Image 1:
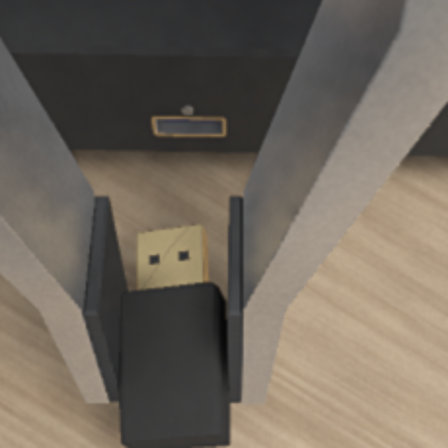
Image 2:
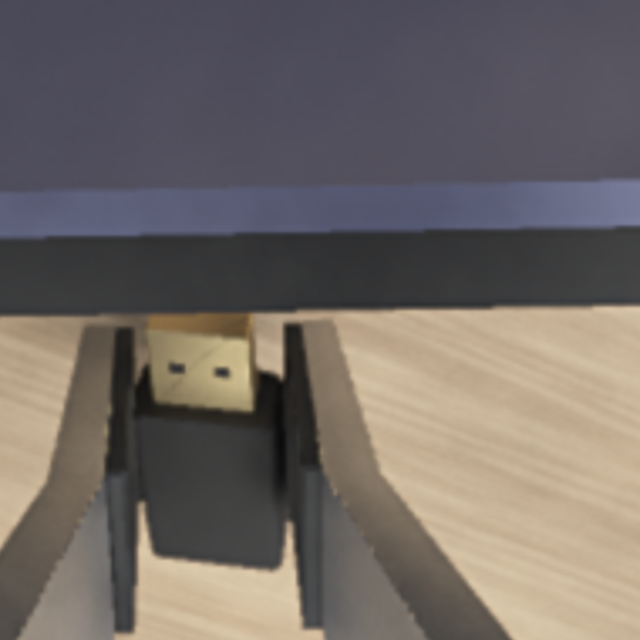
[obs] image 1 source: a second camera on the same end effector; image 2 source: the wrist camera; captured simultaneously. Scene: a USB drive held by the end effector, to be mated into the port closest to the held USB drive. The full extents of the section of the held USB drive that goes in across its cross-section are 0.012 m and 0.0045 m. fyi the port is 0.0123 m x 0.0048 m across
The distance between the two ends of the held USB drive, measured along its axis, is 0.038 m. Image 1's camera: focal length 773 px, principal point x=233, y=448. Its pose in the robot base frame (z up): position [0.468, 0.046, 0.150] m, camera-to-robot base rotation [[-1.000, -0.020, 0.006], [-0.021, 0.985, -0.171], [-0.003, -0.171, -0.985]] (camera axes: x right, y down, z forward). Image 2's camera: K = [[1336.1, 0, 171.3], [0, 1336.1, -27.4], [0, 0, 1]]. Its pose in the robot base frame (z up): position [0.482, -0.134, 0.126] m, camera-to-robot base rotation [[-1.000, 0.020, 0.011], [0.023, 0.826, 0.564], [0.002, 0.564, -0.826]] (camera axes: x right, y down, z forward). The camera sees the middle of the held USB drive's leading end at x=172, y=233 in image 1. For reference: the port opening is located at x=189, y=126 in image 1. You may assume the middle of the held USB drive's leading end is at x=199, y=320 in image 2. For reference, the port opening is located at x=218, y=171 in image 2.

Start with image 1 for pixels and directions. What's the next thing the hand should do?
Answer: Swing the USB drive's back end 3.1° left and 3.5° away from the camera, pivoting on its leading end. Twist it 11.0° clockwise, as seen from its back end. Move the USB drive 2.4 mm right and 1.2 mm away from the camera. Then guide it straight in.

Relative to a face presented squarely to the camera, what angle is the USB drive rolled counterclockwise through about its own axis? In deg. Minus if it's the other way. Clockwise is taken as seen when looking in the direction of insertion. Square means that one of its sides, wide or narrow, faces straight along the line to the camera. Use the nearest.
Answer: +15.0

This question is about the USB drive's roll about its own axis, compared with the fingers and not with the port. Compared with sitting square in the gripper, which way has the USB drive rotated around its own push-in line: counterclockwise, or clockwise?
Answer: It has rotated counterclockwise, by 11.2 degrees.

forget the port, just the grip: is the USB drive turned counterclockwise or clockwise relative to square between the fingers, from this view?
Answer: counterclockwise
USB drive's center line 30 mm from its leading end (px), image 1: x=175, y=396
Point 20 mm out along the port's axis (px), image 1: x=186, y=228
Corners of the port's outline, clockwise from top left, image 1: x=154, y=118, x=222, y=119, x=222, y=134, x=157, y=133
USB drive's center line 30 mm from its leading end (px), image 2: x=216, y=491
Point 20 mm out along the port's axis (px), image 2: x=219, y=300
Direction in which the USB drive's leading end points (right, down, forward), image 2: [-0.08, -0.85, -0.51]
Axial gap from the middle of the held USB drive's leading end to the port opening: 21.8 mm
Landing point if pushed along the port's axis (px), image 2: x=197, y=181
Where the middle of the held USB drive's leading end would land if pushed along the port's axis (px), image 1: x=176, y=122

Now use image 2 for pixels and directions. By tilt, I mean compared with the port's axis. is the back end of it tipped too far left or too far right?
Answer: right

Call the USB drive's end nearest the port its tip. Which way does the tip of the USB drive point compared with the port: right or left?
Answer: Left
